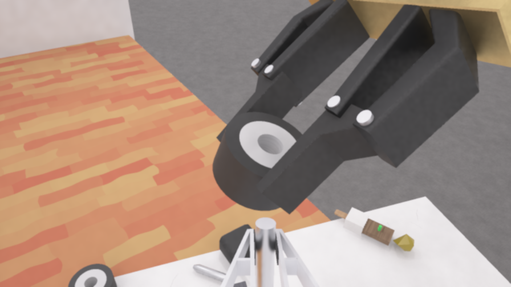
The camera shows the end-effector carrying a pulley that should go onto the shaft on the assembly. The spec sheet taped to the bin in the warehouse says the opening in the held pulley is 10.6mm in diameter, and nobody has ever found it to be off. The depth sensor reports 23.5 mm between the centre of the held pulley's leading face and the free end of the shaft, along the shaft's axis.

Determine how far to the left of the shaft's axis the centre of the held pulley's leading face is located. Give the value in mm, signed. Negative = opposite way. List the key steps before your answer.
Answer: Leading end at (253, 175), shaft at (265, 223)
Gap along the axis ≈ 23.5 mm
Pushed straight on, it lands at (253, 222)
Its miss has a component of 12.2 px left
Scale that way ≈ 2.25 px/mm
Offset = 12.2 / 2.25 = 5.4 mm
=> 5.4
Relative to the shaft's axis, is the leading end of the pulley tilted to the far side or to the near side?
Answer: far side
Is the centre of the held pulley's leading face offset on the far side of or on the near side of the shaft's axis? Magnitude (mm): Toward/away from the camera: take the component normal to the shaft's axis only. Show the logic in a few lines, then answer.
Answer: Leading end at (253, 175), shaft at (265, 223)
Gap along the axis ≈ 23.5 mm
Pushed straight on, it lands at (253, 222)
Its miss has a component of 0.6 px to the far side
Scale that way ≈ 1.31 px/mm
Offset = 0.6 / 1.31 = 0.5 mm
=> far side, 0.5 mm
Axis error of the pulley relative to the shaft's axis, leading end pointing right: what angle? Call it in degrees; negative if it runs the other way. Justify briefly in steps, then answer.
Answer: Leading end at (253, 175)
10 mm back along its center line: (261, 160)
If it were straight, that would be at (253, 153)
The difference has a component of 8.2 px right
At about 2.46 px/mm, that's 8.2 / 2.46 = 3.3 mm
Its rear end leans asin(3.3 / 10) = 19° that way, so its leading end points left
=> -19
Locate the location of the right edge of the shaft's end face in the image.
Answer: (275, 223)
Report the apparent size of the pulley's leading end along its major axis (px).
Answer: 86 px
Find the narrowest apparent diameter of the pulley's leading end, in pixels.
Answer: 62 px
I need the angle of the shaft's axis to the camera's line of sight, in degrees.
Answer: 55 degrees
